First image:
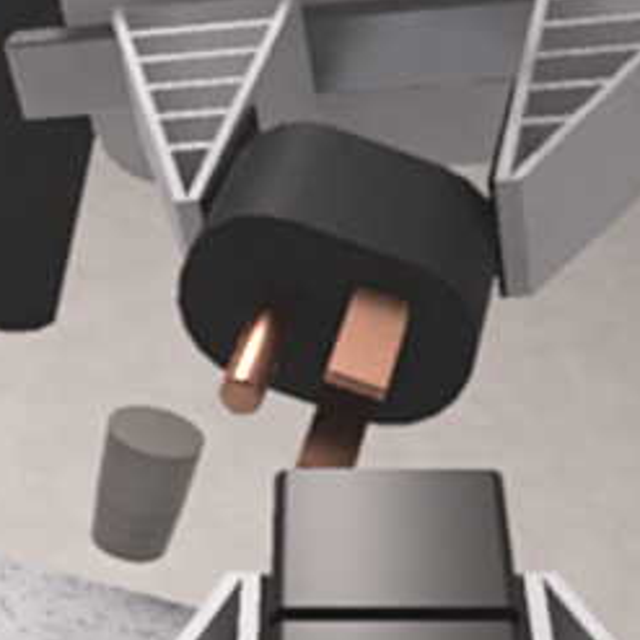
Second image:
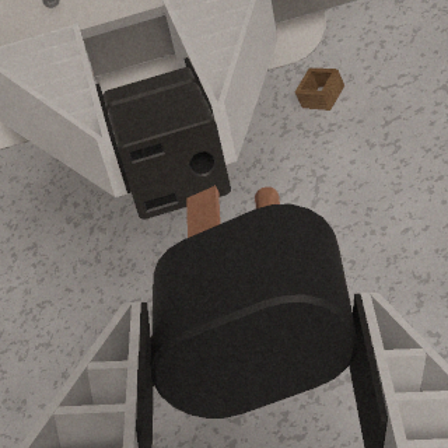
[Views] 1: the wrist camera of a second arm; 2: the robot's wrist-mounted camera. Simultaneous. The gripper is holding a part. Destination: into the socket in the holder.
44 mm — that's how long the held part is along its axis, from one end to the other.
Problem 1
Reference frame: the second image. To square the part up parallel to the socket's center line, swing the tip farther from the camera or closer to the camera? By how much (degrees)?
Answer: farther, 1°
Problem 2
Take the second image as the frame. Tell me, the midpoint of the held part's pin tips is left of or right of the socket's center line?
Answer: right
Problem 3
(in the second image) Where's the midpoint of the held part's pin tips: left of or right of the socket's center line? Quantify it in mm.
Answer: right, 9.4 mm
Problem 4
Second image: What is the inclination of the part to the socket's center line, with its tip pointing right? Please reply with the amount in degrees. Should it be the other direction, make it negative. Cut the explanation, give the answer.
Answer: 11
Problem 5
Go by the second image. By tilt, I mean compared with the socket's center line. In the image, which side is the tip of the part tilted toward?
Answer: Right
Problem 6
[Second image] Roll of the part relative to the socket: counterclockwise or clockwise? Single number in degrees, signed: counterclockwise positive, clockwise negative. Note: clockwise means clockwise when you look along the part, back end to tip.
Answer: 16
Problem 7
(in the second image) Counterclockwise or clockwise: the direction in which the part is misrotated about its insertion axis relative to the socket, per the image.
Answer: counterclockwise
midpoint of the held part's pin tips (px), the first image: (291, 417)
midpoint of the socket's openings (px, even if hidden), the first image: (386, 544)
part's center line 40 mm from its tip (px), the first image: (357, 238)
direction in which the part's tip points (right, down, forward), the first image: [-0.19, 0.64, -0.74]
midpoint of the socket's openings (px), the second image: (176, 171)
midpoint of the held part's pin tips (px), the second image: (239, 206)
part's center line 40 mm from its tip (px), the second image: (251, 345)
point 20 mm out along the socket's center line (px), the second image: (194, 219)
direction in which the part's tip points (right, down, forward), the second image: [-0.02, -0.69, 0.72]
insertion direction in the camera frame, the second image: [-0.20, -0.62, 0.76]
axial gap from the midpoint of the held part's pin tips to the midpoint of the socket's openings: 20.5 mm
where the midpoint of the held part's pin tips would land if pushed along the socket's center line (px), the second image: (218, 158)
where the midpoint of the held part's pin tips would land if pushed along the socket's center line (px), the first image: (289, 542)
